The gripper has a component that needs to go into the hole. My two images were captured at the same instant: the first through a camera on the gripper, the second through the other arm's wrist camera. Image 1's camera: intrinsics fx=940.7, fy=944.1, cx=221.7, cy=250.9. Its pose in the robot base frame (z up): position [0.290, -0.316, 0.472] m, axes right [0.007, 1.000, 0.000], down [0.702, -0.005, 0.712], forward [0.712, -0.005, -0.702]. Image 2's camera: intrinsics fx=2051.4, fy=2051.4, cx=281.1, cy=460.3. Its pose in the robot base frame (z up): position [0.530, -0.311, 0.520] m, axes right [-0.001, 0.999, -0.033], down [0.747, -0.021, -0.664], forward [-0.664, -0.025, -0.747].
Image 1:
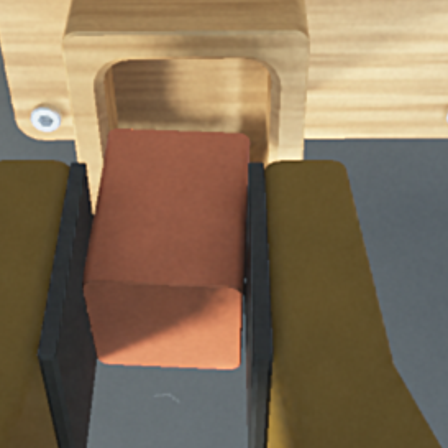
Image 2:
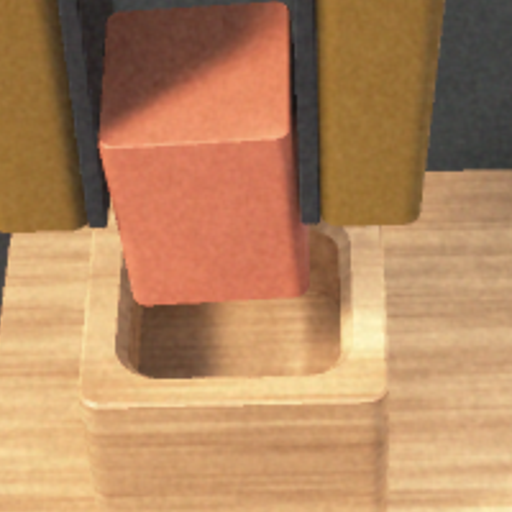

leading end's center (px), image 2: [222, 234]
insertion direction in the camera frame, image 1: [0.00, -0.71, 0.70]
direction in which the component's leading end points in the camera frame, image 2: [0.09, 0.56, 0.82]
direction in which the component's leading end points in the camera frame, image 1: [0.05, -0.80, 0.60]
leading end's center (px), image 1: [181, 177]
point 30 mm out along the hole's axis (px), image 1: [182, 295]
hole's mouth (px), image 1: [189, 133]
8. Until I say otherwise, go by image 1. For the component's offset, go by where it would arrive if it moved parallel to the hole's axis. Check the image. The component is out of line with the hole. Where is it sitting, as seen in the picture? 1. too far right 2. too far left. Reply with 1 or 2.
2
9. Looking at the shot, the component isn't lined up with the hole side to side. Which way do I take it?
Right
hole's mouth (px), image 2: [235, 293]
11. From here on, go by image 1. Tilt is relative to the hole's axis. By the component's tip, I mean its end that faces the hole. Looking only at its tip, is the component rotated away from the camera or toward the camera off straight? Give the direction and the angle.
Toward the camera, 8°
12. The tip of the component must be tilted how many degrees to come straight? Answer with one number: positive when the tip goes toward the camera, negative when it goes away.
-8°
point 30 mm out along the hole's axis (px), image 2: [219, 66]
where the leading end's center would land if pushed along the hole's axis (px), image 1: [182, 135]
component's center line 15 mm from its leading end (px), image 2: [205, 134]
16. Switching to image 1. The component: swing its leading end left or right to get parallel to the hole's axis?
left
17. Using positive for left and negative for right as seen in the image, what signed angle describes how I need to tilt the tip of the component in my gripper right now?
3°
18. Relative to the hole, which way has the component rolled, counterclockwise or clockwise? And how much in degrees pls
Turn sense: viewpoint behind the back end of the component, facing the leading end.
0°
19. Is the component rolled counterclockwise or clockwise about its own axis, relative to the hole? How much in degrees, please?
0°
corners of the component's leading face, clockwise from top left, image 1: [106, 126], [250, 131], [247, 223], [119, 218]
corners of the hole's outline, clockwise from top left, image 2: [135, 225], [338, 220], [342, 366], [125, 371]
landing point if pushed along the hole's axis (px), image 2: [227, 296]
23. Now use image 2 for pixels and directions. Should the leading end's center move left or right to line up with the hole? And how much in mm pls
1 mm right
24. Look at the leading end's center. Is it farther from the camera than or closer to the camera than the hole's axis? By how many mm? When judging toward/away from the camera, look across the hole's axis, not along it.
0 mm
